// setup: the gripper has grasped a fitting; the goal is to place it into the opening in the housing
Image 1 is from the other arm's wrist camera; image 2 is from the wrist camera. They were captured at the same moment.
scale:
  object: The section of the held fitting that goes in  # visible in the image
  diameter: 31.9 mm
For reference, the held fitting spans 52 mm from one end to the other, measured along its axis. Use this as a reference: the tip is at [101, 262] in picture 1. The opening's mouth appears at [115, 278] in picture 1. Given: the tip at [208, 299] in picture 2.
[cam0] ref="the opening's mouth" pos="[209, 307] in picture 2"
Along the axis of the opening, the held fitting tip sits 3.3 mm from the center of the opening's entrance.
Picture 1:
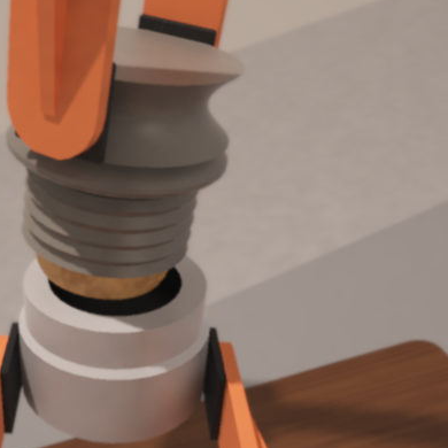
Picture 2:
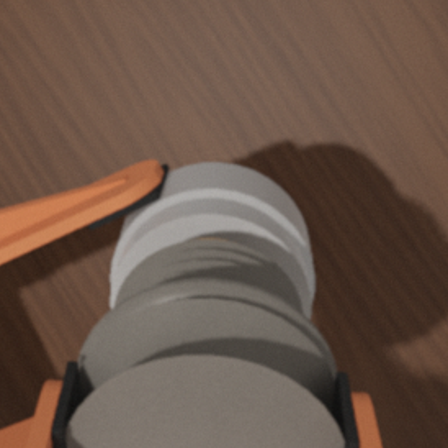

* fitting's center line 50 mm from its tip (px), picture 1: [128, 59]
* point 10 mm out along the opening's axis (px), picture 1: [116, 241]
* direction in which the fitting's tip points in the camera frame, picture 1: [-0.12, 0.89, 0.45]
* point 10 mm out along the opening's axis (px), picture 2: [208, 329]
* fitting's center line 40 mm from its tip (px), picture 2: [204, 423]
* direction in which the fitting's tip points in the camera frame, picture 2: [0.06, -0.47, 0.88]
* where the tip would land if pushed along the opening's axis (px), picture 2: [209, 292]
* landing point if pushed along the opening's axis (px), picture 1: [101, 274]
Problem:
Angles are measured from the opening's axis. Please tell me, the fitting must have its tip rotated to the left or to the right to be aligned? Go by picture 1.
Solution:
To the right.
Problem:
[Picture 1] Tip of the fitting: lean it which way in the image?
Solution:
Right
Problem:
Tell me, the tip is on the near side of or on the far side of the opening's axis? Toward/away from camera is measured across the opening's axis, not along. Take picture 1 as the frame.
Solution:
far side
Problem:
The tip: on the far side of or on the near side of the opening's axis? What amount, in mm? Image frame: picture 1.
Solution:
far side, 1.6 mm
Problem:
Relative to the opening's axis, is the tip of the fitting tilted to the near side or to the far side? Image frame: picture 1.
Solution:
far side
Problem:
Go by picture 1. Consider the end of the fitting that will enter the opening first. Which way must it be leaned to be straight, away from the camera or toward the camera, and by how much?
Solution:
Toward the camera, 1.9°
